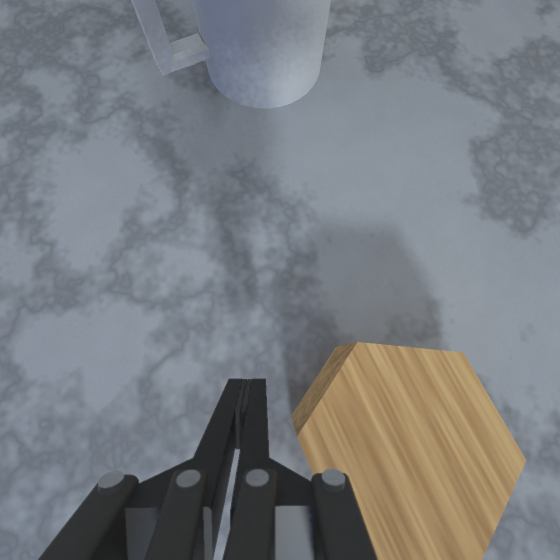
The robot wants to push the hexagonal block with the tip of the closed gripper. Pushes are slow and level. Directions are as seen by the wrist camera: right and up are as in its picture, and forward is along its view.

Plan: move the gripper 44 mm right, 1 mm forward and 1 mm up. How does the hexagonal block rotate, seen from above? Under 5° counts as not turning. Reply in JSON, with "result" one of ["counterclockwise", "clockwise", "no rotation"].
{"result": "clockwise"}

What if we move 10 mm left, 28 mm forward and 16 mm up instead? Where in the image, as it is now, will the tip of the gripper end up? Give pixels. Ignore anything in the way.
[231, 338]

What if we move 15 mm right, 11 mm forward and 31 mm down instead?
[286, 461]

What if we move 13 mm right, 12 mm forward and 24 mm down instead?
[282, 442]

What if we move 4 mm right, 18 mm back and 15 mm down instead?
[252, 462]

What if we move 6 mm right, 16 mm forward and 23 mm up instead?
[264, 325]

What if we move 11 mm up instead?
[247, 366]
